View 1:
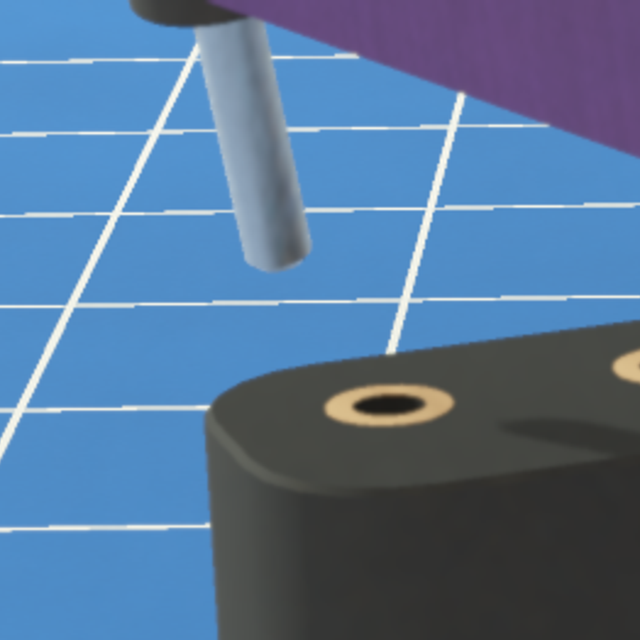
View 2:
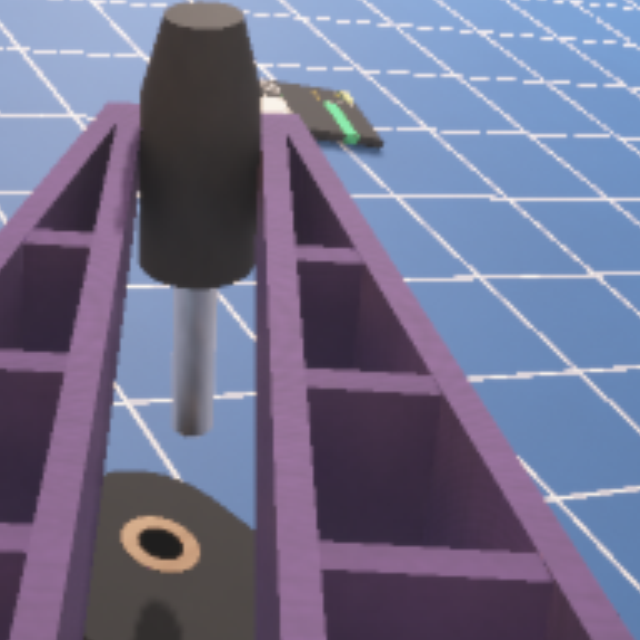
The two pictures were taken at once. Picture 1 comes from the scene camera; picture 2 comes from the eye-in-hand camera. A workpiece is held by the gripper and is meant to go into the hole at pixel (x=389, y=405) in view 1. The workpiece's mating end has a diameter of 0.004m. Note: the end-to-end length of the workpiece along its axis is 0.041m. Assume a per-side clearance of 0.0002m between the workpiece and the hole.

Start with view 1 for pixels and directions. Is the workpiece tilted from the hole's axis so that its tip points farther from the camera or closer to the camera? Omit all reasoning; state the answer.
Farther
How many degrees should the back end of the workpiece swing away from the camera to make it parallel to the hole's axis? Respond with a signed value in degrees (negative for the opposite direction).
12
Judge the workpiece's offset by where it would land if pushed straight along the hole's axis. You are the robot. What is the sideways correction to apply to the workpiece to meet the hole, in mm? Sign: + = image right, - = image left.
+6 mm
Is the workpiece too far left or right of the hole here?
left
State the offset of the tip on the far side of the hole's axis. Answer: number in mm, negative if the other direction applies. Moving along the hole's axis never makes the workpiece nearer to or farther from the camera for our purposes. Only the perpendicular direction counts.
5
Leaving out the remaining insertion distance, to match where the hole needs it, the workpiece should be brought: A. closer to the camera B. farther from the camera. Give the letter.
A
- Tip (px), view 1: (280, 260)
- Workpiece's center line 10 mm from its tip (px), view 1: (247, 109)
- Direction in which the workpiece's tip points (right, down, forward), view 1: [0.14, 0.83, 0.55]
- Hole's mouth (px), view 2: (160, 544)
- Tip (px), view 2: (191, 429)
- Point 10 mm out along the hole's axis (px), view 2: (189, 455)
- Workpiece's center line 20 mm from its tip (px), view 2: (197, 240)
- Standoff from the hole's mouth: 8 mm
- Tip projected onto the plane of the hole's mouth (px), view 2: (170, 494)
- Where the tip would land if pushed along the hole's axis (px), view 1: (287, 385)
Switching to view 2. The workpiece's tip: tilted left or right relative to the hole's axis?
Right
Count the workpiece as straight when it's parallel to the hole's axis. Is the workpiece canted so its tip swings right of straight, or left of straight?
Right
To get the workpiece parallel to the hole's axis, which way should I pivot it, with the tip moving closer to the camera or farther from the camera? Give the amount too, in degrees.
2° closer
